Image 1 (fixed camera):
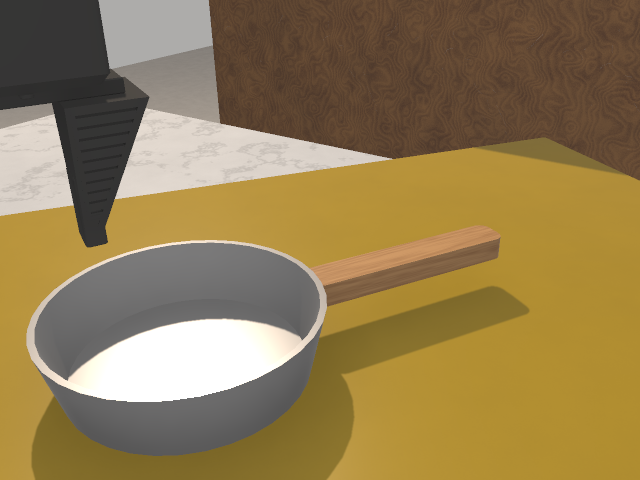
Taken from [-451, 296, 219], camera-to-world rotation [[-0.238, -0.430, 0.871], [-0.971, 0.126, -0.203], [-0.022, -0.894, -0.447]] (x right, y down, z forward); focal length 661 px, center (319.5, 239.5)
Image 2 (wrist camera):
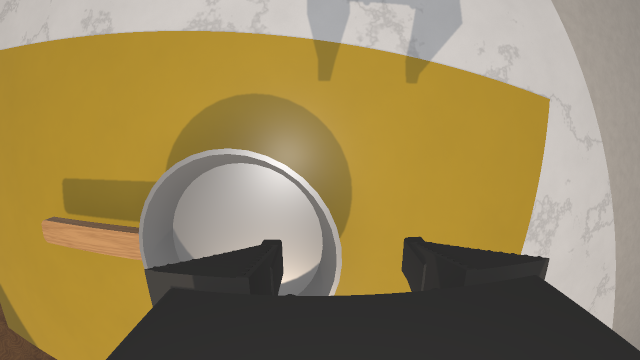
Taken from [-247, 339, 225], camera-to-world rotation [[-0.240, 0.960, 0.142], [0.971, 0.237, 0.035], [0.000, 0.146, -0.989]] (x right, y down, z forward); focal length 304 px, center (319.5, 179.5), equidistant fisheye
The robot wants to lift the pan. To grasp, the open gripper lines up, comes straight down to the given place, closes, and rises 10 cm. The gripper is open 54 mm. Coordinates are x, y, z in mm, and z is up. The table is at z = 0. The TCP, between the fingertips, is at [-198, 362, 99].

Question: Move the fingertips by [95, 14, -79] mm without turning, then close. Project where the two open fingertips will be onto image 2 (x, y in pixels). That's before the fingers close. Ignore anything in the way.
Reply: [288, 326] and [355, 326]

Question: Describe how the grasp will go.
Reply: A finger hits the pan on the way in.

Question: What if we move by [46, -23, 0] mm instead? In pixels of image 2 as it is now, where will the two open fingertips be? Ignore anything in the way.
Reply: [222, 323] and [329, 327]

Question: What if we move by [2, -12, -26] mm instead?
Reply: [266, 236] and [368, 236]
